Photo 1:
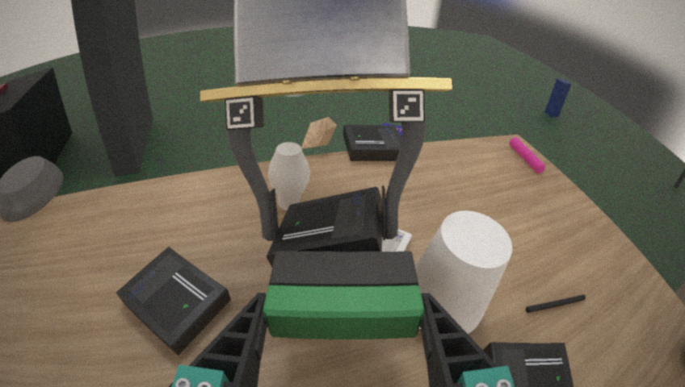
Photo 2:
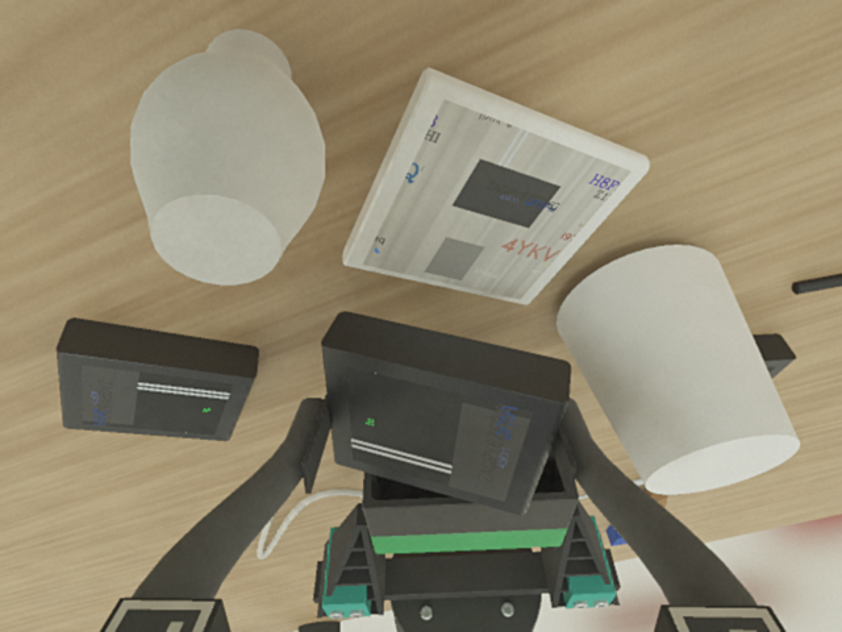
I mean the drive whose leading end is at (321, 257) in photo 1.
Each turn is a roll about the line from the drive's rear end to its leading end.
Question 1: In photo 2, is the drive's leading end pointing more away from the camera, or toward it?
Away
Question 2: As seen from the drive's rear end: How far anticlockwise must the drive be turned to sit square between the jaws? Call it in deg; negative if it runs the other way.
14
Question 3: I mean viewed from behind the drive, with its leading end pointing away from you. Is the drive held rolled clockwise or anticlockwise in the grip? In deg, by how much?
14° clockwise
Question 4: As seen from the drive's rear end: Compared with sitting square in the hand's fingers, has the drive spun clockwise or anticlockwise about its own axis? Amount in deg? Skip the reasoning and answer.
14° clockwise
